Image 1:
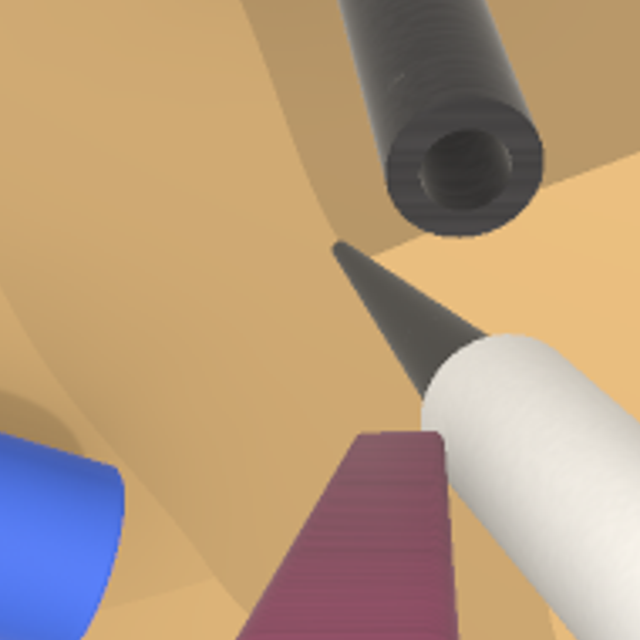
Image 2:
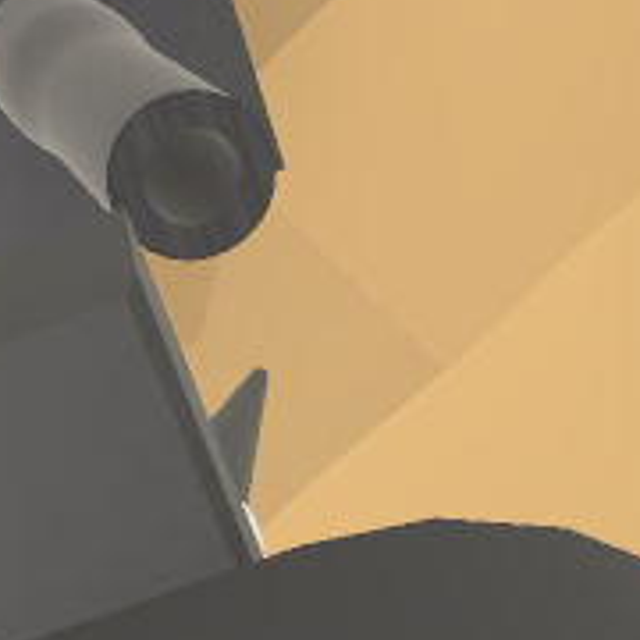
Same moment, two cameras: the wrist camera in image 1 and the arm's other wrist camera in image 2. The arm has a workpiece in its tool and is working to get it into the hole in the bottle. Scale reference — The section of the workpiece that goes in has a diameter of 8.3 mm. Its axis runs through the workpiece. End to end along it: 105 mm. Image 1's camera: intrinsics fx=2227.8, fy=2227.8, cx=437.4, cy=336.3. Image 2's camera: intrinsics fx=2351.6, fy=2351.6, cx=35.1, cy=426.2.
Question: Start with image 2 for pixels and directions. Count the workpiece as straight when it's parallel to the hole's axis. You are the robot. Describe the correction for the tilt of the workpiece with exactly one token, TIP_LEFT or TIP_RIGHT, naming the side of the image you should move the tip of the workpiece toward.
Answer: TIP_LEFT
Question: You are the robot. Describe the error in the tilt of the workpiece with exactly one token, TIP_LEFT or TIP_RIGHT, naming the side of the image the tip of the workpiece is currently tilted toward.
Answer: TIP_RIGHT
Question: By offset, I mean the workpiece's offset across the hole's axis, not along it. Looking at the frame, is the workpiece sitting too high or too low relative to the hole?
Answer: Too low
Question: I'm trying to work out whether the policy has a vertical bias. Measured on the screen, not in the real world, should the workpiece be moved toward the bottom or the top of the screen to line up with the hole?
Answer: Top
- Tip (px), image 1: (340, 249)
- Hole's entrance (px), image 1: (465, 170)
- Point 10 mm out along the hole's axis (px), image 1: (482, 220)
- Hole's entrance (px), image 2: (192, 176)
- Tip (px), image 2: (259, 376)
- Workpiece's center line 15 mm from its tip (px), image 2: (239, 419)
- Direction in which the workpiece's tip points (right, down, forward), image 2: [0.20, -0.25, 0.95]
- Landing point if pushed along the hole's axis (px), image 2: (217, 330)
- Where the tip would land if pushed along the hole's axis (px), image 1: (319, 151)
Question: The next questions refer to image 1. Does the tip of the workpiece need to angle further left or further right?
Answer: Further right
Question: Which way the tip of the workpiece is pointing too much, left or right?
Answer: It points too much to the left.
